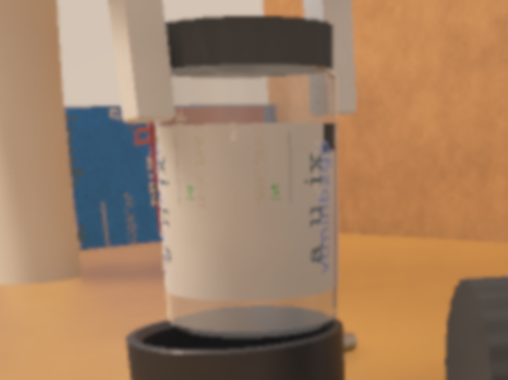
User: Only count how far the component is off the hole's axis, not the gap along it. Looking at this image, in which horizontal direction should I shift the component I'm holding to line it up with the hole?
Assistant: To the left.

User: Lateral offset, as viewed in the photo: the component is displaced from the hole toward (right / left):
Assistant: Right

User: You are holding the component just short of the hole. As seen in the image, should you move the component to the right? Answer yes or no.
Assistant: No

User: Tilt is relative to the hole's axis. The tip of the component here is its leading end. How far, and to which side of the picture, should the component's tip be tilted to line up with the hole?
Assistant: 2° to the right

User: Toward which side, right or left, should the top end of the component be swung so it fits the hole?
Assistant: left

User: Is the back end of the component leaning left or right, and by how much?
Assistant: Right, 2°
